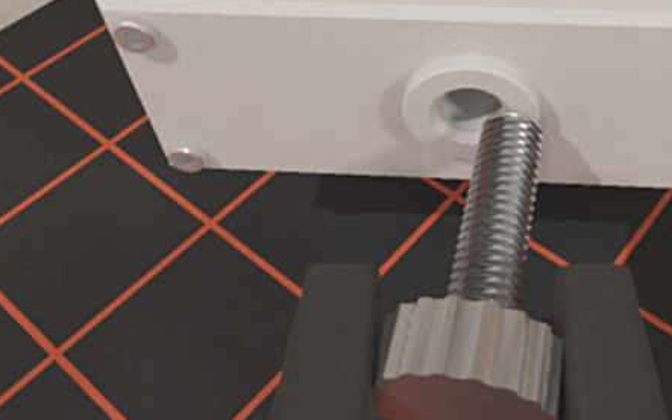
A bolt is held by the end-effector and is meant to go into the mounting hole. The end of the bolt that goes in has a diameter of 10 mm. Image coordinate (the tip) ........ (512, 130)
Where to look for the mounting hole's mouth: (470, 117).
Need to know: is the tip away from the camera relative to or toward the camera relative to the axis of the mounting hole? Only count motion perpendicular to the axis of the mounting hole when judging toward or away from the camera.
Away
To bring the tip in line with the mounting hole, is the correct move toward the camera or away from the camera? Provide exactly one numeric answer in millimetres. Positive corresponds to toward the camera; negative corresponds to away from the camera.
2
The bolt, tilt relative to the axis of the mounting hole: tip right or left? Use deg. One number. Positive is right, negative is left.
5.8
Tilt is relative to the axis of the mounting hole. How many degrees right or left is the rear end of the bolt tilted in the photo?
5.8° left.
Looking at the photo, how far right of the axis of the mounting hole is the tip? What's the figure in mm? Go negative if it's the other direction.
7
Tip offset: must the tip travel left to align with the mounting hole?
Yes
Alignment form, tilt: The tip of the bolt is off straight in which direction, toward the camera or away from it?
The tip is off straight by 2.8° toward the camera.
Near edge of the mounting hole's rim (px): (471, 93)
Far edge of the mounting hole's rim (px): (469, 139)
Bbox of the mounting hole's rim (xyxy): [436, 93, 503, 139]
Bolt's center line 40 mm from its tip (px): (469, 377)
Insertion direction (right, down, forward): [0.07, -0.71, 0.70]
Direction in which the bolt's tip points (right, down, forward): [0.17, -0.73, 0.66]
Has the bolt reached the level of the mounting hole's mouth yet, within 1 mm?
Yes
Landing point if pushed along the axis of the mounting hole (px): (512, 127)
